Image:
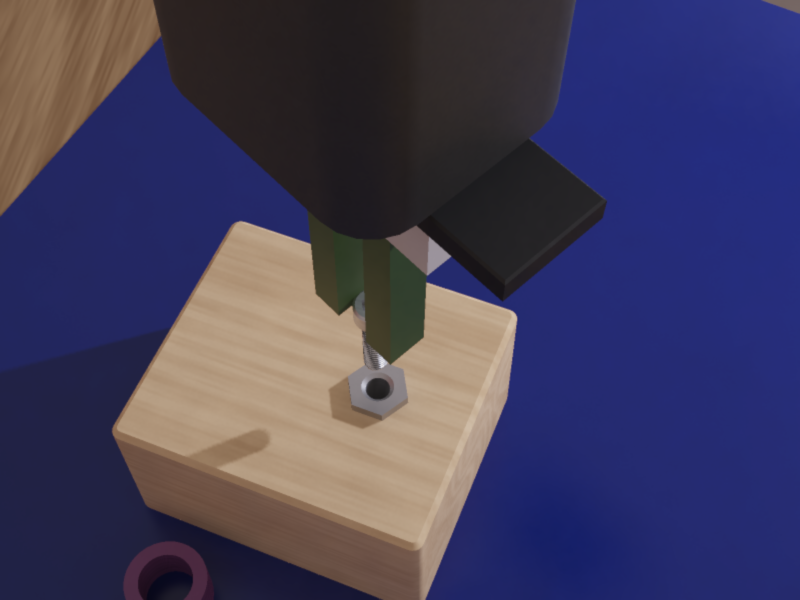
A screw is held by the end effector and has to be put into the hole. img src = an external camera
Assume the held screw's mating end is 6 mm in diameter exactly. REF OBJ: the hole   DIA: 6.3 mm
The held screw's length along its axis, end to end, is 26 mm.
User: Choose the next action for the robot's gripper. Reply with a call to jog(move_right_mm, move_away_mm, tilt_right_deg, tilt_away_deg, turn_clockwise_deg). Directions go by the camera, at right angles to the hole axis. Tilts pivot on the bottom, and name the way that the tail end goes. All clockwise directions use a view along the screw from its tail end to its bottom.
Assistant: jog(0.1, 0.1, 0, 0, 0)

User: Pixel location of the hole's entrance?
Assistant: (377,386)

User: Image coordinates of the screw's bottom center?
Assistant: (375,360)

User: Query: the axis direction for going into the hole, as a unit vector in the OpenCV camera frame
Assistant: [0.01, 0.54, 0.84]

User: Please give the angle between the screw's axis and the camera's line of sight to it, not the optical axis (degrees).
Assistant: 30 degrees

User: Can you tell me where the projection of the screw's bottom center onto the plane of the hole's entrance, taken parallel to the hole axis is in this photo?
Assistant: (377,387)
